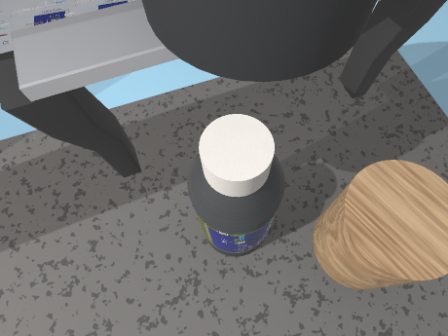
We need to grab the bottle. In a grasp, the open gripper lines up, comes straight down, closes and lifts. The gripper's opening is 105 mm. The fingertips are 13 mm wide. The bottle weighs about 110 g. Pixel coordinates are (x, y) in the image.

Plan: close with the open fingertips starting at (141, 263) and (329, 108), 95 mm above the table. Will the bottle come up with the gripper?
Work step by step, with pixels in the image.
Way in: clear.
The fingers overlap it by 20 mm from their tips.
Width at the pads: 28 mm
Once gripped, the pads press on it about 30° from head-on.
Weight: about 110 g
Center of mass: (236, 200), 6 mm horizontally from the middle of where it's gripped
The pads can hold that.
Answer: Yes
